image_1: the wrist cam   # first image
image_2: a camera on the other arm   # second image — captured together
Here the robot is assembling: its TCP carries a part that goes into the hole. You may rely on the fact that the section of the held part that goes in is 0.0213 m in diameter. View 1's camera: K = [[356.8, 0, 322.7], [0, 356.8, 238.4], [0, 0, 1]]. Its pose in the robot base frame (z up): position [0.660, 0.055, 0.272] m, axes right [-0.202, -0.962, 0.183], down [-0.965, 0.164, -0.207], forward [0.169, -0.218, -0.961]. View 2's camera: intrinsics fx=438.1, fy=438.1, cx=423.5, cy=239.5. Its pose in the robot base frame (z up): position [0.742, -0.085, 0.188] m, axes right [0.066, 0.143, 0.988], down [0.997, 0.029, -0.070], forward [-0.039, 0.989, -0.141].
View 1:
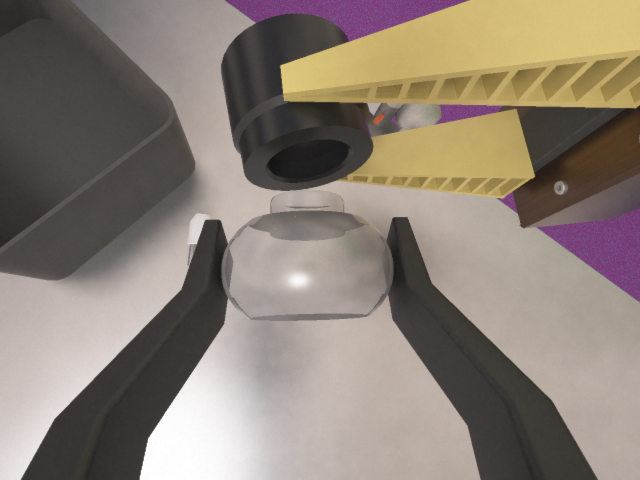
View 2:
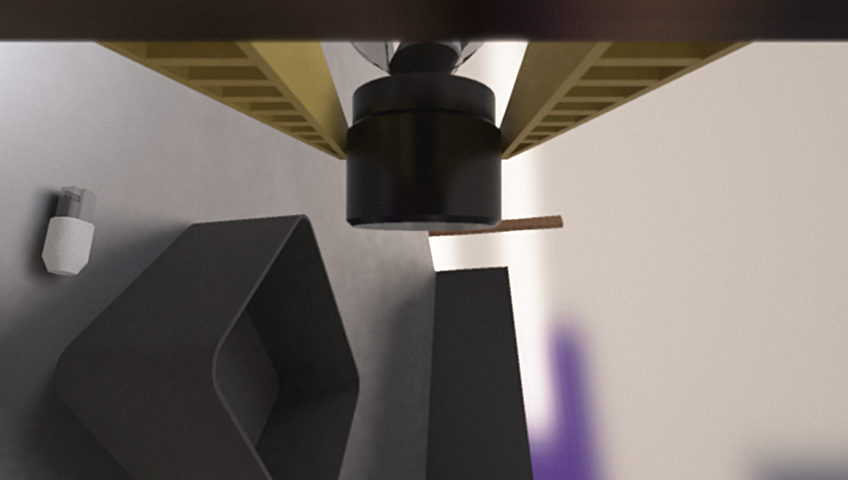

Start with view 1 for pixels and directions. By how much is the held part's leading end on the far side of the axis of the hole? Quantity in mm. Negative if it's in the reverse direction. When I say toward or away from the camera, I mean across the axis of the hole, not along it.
-0.4

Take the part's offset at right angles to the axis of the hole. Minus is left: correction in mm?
3.0 mm

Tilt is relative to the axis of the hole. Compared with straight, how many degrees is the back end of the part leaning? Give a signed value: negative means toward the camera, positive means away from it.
+4.1°

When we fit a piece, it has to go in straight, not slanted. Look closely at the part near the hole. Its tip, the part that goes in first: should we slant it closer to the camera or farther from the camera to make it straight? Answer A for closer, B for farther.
B

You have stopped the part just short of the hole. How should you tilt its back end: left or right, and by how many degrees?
Right, 11.2°

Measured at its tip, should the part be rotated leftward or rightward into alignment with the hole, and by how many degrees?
Leftward, 11.2°
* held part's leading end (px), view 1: [307, 200]
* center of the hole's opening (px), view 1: [309, 163]
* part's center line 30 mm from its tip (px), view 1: [308, 306]
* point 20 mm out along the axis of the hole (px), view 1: [324, 226]
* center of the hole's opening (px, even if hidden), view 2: [424, 101]
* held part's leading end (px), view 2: [424, 65]
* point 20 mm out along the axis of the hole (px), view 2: [424, 29]
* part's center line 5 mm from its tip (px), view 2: [422, 50]
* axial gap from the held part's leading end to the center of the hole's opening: 11.2 mm
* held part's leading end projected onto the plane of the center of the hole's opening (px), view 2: [424, 105]
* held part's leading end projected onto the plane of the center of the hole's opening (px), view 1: [299, 165]

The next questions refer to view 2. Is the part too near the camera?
No

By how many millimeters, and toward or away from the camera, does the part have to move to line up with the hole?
3.1 mm toward the camera.
